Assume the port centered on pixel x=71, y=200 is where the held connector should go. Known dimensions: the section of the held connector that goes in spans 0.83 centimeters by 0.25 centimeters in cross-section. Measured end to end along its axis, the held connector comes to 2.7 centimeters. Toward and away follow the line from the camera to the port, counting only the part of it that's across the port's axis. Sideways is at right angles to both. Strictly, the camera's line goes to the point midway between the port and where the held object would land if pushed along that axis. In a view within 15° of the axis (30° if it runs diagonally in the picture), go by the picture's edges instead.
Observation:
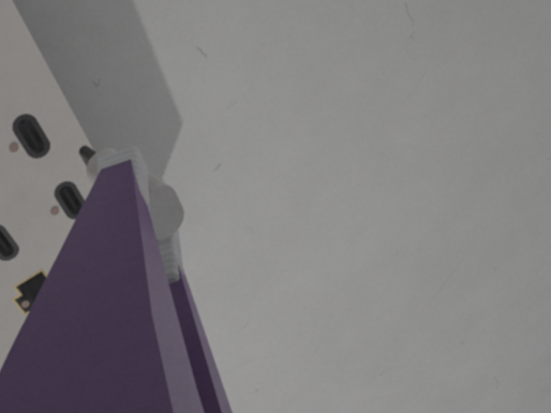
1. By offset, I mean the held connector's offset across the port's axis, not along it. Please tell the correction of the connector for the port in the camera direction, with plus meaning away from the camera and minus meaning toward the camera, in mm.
+12.3 mm
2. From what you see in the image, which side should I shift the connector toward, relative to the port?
The left
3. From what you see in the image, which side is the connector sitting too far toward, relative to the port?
The right
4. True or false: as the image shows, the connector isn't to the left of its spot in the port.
True
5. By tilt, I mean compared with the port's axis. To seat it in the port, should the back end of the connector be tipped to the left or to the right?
left
